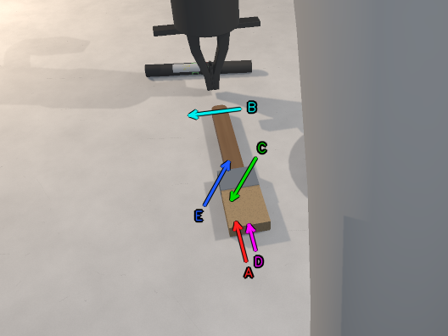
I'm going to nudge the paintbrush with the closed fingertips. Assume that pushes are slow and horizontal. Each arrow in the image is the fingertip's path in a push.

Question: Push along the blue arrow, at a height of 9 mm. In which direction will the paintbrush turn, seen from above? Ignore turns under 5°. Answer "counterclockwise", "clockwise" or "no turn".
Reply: no turn
